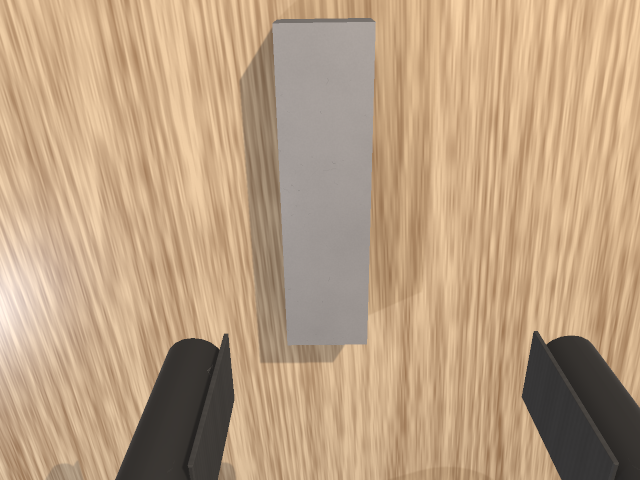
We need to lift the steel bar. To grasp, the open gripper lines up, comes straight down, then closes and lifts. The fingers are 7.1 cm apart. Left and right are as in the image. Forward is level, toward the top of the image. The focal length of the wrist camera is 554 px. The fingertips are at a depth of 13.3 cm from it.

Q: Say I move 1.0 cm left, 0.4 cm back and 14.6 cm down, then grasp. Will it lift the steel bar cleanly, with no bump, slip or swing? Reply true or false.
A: true

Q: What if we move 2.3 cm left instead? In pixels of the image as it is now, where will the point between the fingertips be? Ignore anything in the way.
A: (282, 365)

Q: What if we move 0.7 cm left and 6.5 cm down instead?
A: (342, 247)
